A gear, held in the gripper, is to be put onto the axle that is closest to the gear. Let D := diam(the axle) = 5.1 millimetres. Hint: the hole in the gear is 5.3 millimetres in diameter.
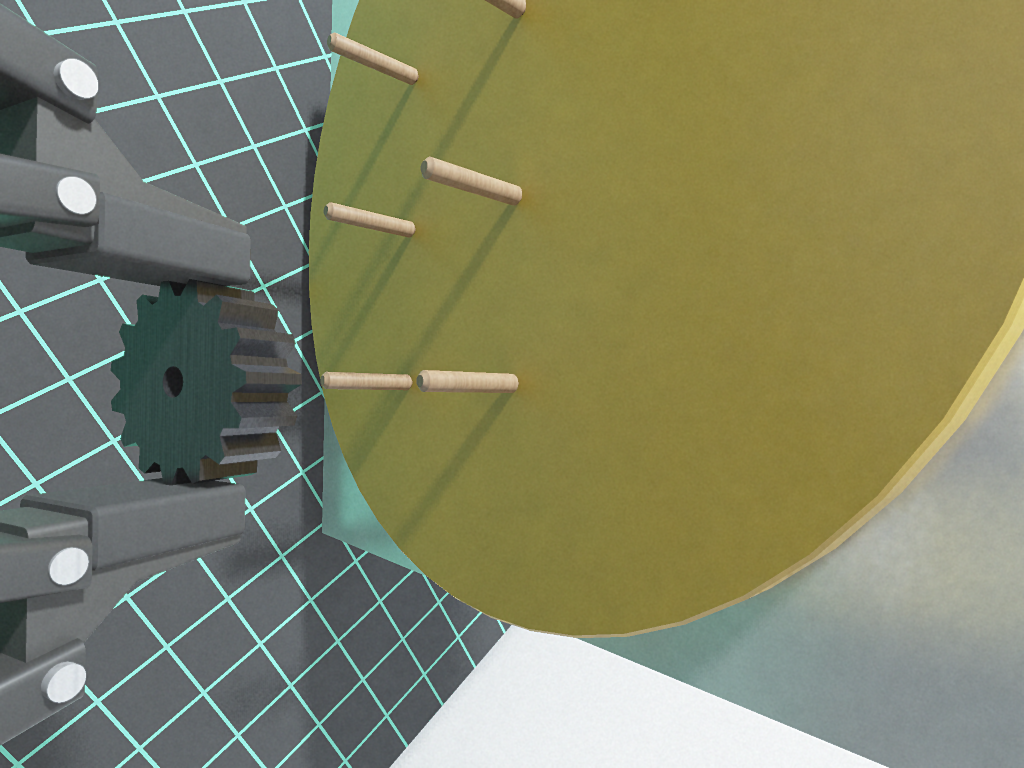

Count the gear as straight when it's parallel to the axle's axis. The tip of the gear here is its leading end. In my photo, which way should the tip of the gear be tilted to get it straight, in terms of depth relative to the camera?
Toward the camera

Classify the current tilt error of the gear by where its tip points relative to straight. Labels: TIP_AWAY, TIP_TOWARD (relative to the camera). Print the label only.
TIP_AWAY

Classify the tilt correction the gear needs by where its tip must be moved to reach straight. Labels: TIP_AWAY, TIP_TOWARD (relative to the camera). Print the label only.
TIP_TOWARD

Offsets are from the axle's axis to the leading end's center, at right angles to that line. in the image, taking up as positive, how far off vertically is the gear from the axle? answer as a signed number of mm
-1.4 mm

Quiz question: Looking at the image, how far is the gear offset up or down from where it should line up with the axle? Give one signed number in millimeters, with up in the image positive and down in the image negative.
-1.4 mm
